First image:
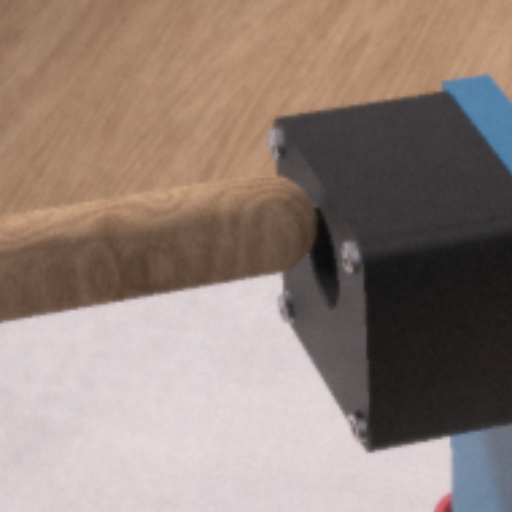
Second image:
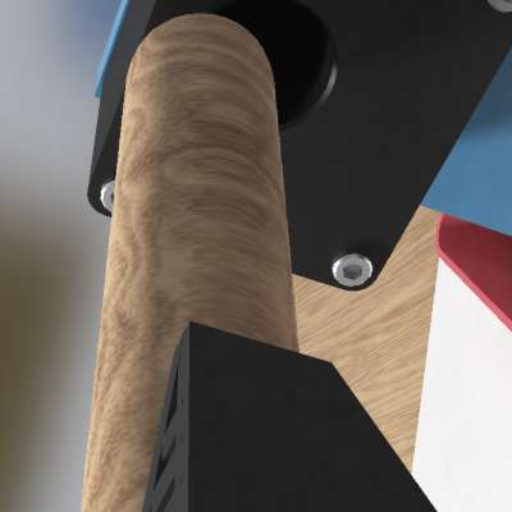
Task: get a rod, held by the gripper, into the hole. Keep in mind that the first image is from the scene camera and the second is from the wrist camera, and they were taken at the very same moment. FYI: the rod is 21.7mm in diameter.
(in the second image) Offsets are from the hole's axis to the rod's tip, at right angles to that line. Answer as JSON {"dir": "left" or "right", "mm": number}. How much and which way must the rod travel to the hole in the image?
{"dir": "right", "mm": 9.4}
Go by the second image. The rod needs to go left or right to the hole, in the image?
Right
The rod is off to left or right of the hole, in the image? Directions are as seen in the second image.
Left
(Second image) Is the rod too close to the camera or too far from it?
Too close
